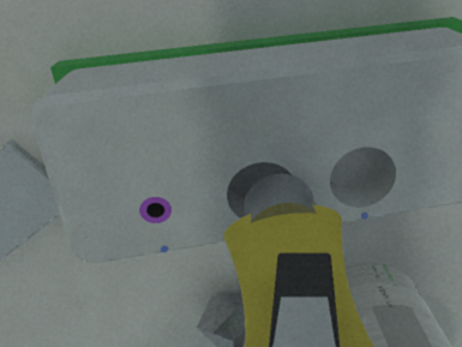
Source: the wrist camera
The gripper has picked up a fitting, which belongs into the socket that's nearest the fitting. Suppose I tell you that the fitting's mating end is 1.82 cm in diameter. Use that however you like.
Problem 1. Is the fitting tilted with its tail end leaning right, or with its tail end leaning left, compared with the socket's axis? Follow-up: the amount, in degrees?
0.1° left

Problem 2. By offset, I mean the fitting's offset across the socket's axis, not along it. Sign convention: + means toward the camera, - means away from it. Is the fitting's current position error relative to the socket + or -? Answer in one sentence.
The error is -.

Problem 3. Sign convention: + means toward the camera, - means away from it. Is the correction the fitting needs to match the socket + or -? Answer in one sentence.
The correction is +.
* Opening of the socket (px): (262, 193)
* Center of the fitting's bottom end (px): (278, 203)
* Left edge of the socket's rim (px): (227, 200)
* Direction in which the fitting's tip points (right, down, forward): [-0.16, -0.34, 0.93]
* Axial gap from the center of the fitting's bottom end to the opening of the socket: 2 mm
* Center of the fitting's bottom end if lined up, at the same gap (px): (263, 197)
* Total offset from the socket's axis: 5 mm
